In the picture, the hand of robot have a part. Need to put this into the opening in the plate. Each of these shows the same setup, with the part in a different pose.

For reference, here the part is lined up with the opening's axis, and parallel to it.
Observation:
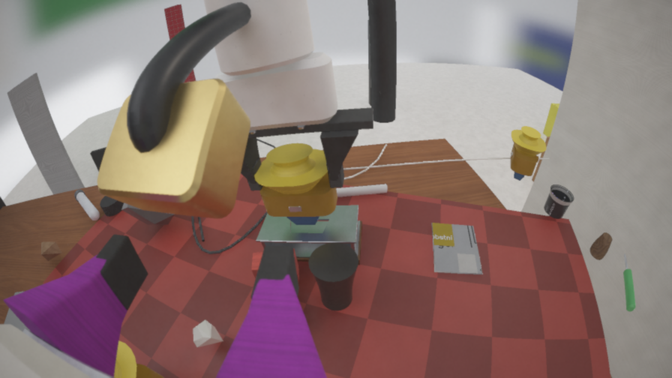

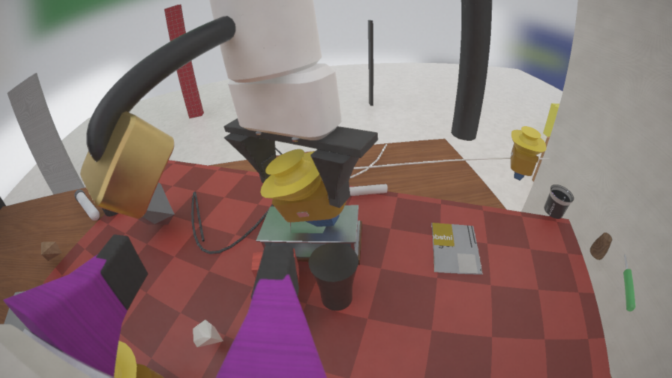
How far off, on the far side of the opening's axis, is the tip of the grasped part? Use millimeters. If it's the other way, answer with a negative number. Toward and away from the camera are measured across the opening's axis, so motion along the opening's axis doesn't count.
-5

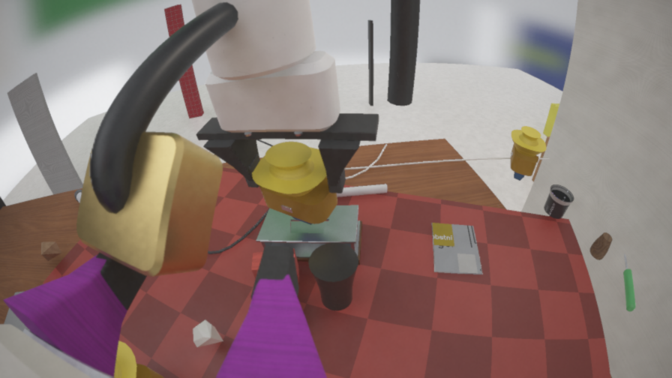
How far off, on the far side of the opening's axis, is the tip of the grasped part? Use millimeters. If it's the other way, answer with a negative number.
-1
